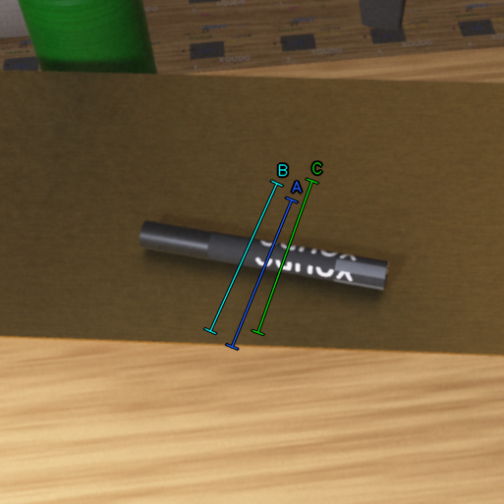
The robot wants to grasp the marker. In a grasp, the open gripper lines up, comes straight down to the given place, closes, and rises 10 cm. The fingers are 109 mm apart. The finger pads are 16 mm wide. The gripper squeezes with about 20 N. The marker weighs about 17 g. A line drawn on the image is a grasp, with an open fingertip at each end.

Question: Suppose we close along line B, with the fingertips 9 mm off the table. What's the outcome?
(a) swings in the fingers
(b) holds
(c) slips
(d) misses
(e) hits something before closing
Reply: b
